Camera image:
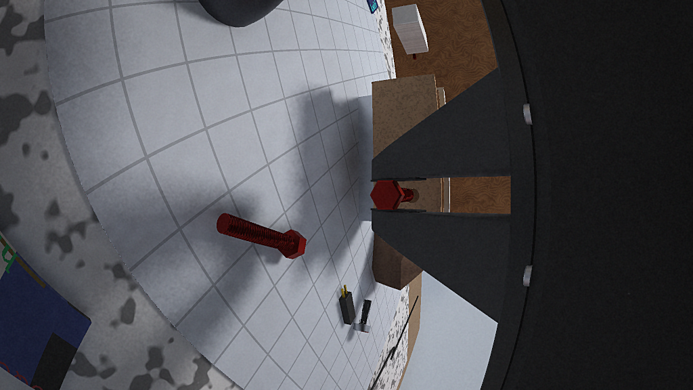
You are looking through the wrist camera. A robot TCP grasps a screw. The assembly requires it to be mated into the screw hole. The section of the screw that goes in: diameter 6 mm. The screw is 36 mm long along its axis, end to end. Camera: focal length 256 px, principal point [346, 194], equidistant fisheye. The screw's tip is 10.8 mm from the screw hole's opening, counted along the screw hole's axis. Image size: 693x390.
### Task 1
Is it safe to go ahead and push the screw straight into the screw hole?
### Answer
Yes. It's lined up and straight, so push it straight in.

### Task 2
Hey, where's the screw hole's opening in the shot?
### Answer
[412, 195]

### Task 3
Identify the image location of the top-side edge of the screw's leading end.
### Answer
[407, 188]

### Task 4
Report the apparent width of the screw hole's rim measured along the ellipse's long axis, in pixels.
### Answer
15 px

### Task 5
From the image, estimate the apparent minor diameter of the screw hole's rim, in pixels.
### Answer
14 px

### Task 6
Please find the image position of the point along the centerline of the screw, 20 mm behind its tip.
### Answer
[397, 195]

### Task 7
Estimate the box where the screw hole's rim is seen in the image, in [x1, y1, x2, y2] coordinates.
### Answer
[405, 188, 419, 202]

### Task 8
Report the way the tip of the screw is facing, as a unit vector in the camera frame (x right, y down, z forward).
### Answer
[0.43, 0.00, 0.90]

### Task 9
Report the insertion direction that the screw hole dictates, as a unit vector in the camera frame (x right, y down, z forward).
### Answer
[0.43, 0.00, 0.90]

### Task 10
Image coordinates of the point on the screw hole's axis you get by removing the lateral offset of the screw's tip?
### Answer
[407, 195]

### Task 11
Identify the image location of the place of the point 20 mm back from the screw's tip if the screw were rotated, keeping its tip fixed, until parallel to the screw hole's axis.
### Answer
[397, 195]

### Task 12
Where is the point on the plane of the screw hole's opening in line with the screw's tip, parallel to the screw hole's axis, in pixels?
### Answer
[412, 195]
